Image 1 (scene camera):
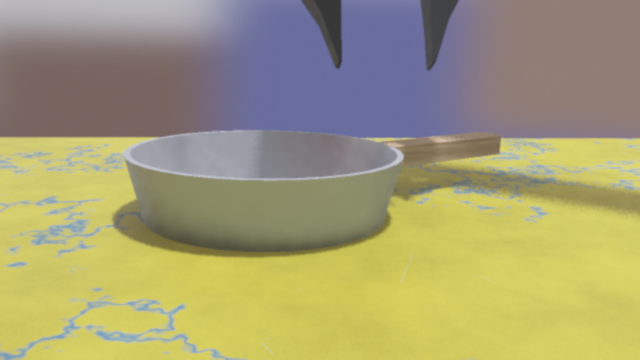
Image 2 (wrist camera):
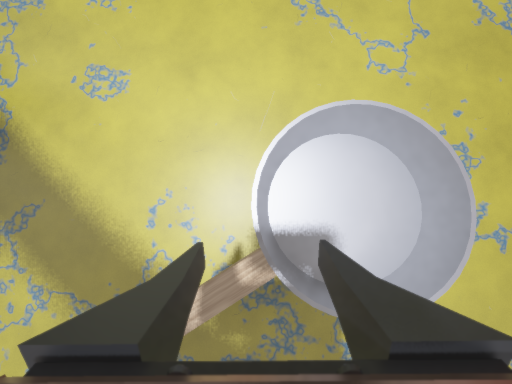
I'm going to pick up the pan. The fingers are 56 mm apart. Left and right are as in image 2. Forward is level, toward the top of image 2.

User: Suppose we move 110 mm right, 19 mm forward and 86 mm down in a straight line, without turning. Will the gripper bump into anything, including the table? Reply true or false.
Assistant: true
